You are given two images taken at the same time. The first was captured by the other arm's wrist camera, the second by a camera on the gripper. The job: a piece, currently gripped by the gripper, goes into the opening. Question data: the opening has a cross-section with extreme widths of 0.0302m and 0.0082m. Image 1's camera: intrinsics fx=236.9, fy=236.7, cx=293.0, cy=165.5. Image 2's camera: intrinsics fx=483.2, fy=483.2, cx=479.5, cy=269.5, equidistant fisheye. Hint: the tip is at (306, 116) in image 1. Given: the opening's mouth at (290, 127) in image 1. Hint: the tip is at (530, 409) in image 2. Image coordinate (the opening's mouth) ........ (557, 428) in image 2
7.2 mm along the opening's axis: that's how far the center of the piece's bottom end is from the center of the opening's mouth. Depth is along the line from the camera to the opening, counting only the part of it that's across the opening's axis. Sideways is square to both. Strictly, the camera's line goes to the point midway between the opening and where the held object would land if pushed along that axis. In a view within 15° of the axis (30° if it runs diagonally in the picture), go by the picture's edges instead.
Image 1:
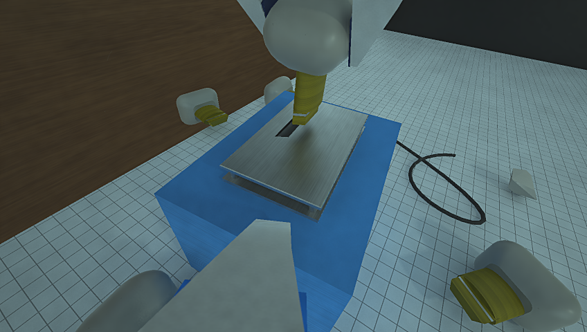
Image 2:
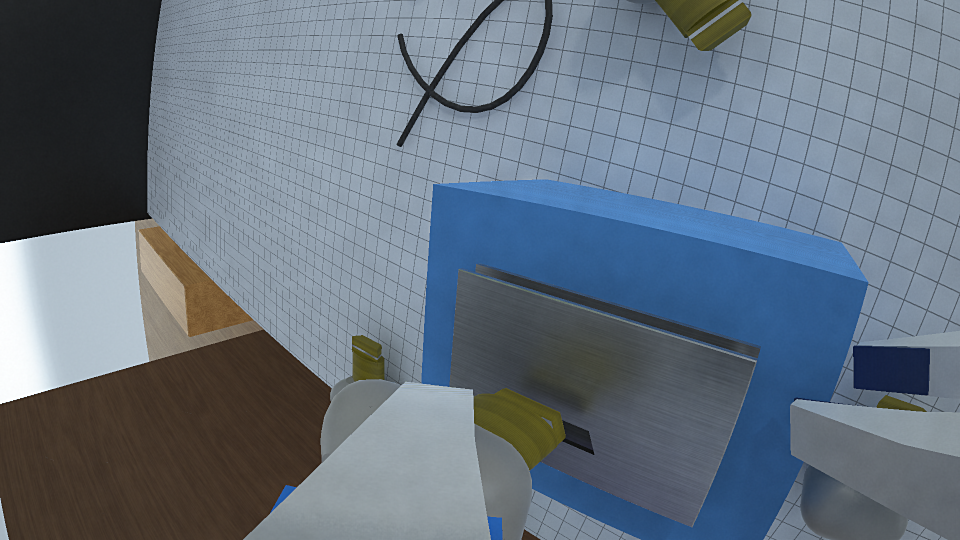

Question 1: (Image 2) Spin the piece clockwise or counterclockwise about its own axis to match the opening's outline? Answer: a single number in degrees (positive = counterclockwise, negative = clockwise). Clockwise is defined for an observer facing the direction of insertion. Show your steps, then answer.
Across its tip, its midline runs from (497, 393) to (566, 425)
Matched to the opening, that would run from (497, 394) to (566, 424)
So it's rolled about 1° clockwise
Answer: 1
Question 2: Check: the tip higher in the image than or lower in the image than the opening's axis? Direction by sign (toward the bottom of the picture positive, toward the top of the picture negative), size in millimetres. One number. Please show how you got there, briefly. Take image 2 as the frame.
Tip at (530, 409), opening at (557, 428)
Gap along the axis ≈ 7.2 mm
Pushed straight in, it lands at (542, 400)
Its miss has a component of 31.5 px toward the top of the picture
Scale that way ≈ 2.92 px/mm
Offset = 31.5 / 2.92 = 10.8 mm
Answer: -10.8
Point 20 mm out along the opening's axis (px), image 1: (292, 100)
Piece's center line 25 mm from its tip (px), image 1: (311, 81)
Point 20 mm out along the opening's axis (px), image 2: (526, 456)
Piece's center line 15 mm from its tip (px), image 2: (504, 427)
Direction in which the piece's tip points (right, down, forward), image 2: [0.60, -0.15, 0.78]
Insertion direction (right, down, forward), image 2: [0.60, -0.17, 0.78]
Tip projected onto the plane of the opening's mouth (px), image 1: (305, 125)
